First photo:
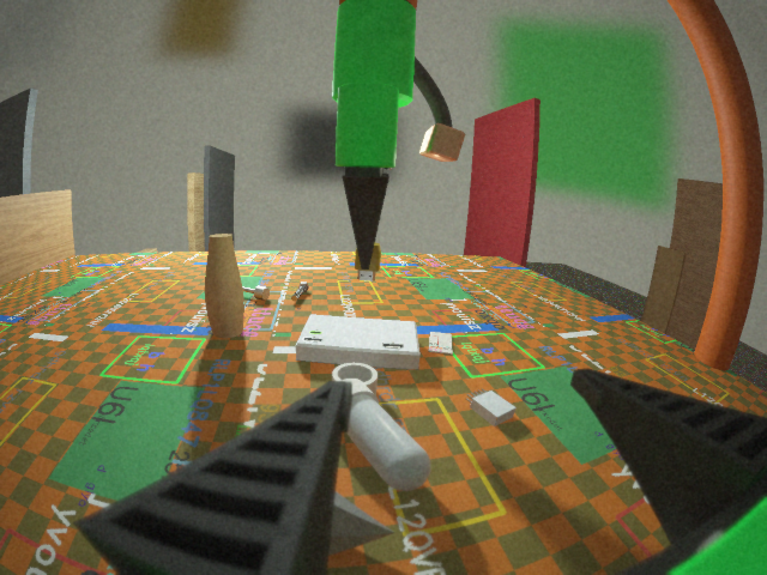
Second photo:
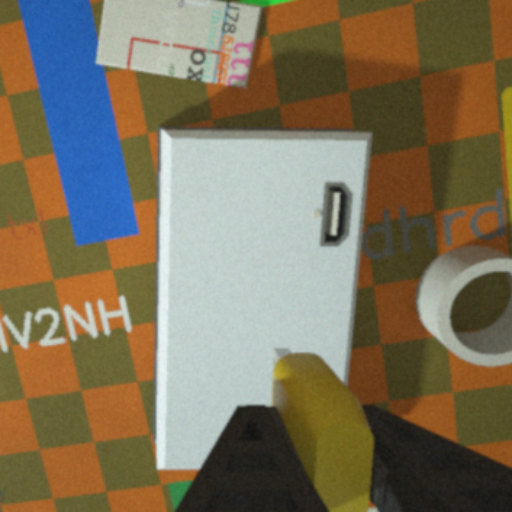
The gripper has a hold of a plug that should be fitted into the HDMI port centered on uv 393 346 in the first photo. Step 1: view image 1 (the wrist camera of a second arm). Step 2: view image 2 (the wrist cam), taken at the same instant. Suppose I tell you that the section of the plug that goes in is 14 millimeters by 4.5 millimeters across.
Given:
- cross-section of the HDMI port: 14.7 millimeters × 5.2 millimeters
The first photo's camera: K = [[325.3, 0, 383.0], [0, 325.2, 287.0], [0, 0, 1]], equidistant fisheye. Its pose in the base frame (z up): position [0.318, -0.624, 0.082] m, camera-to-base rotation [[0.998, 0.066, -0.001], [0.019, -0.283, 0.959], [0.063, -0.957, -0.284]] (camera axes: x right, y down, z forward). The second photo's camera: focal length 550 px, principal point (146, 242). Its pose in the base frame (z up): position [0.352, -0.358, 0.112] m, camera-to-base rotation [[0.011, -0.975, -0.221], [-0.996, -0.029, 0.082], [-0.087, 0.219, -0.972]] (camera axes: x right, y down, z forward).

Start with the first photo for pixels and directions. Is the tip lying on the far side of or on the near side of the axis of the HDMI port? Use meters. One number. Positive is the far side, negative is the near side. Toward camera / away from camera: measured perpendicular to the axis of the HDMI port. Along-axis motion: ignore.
0.0239
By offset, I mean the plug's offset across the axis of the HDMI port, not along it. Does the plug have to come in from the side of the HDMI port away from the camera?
Yes
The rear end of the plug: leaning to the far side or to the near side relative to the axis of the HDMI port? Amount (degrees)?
1 degree to the near side
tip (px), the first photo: (366, 279)
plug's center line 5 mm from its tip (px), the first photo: (366, 273)
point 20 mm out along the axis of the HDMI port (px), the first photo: (395, 323)
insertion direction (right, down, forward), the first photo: [-0.06, 0.92, 0.38]
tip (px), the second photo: (283, 382)
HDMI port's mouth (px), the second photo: (336, 214)
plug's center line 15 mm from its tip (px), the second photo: (308, 422)
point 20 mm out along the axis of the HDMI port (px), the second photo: (367, 230)
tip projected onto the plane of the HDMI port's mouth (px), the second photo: (240, 304)
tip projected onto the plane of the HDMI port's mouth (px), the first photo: (364, 329)
